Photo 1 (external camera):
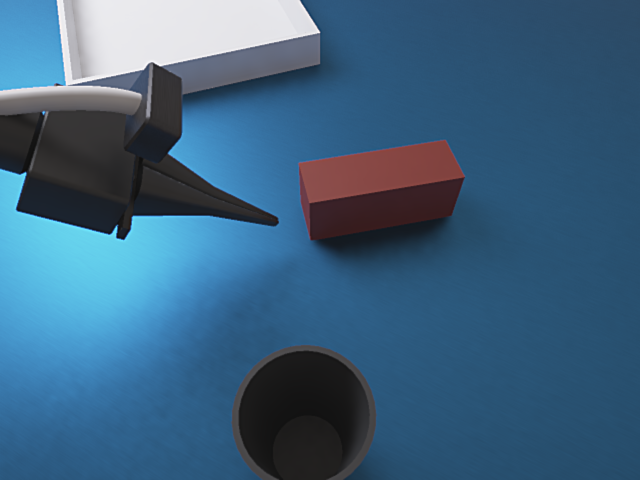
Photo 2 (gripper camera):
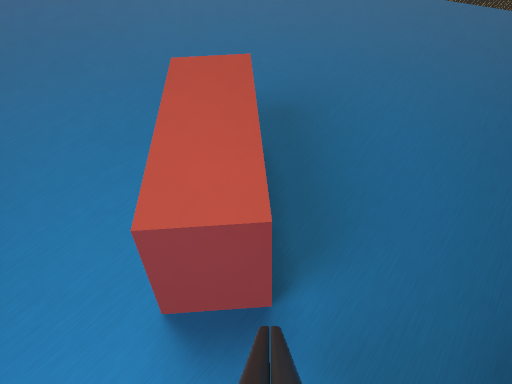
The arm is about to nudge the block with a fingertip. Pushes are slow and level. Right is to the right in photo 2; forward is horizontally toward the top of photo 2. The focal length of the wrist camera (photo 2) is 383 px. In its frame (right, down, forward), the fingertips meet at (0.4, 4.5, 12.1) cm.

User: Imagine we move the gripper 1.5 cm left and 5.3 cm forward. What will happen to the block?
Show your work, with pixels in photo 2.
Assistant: The push goes from (269, 333) to (229, 214).
In photo 2, it goes mostly up.
The center of mass is at (213, 162). Projected to the push's height, it's at (212, 155).
The push's line passes through the center of mass.
Pushing up, through the center of mass, slides it with almost no turn.
Answer: It slides along with almost no turn.

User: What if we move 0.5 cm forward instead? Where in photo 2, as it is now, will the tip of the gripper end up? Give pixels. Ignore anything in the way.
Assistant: (269, 319)

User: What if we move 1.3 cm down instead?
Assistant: (270, 352)

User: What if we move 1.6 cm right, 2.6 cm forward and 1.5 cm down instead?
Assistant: (309, 288)

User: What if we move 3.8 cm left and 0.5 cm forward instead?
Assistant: (153, 321)

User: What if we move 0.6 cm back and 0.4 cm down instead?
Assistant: (270, 357)
